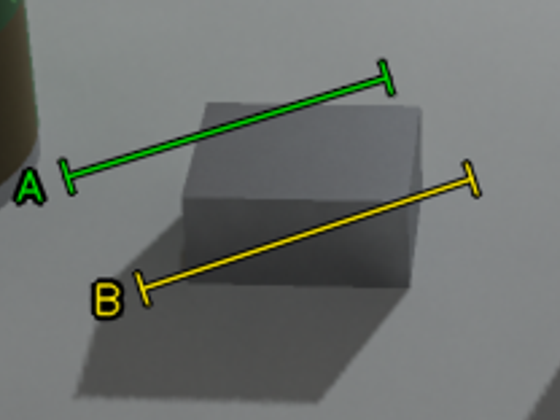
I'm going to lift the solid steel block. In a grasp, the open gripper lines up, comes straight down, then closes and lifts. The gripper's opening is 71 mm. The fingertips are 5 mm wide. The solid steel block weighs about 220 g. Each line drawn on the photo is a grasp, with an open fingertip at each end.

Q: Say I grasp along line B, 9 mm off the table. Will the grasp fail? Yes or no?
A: Yes
